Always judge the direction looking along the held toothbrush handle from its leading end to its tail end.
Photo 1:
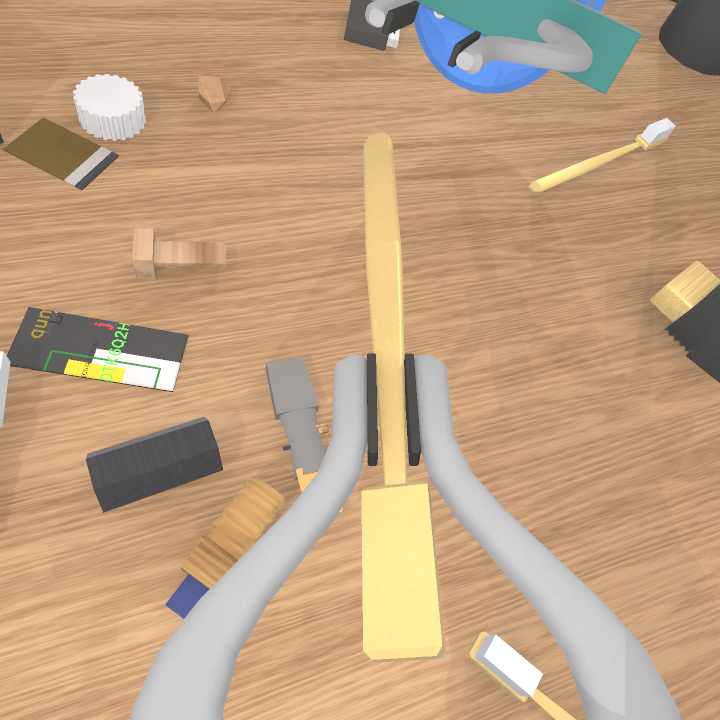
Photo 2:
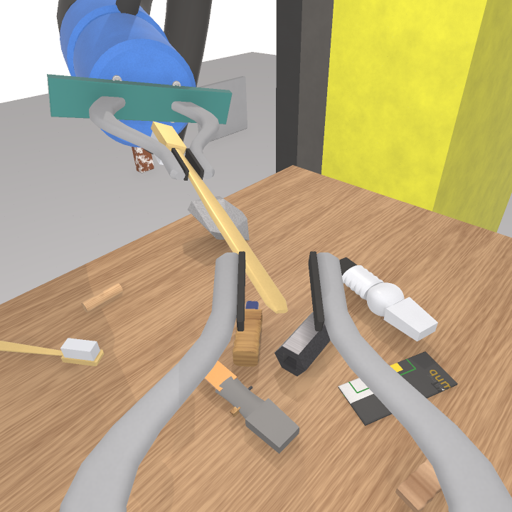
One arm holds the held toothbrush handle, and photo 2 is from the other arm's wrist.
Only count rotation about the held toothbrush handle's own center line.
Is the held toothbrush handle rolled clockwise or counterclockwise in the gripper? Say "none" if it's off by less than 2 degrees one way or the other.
clockwise
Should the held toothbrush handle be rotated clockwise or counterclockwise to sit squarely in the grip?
counterclockwise
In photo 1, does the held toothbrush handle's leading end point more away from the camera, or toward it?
away
